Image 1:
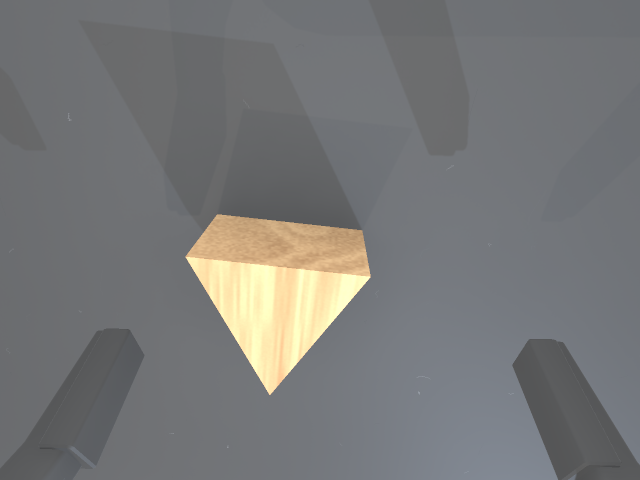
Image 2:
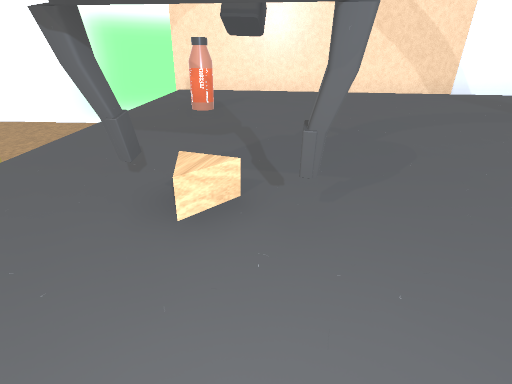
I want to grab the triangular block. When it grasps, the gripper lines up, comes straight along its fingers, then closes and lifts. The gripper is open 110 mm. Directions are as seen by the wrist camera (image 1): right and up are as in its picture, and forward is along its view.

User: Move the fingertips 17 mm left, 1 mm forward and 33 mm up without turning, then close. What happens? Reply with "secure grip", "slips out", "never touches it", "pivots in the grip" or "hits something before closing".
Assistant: secure grip

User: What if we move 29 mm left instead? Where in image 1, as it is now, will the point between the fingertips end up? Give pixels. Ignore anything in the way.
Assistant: (226, 347)

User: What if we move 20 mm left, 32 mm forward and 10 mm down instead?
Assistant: (273, 349)

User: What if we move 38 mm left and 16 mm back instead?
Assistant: (174, 365)

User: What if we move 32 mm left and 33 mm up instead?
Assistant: (217, 231)
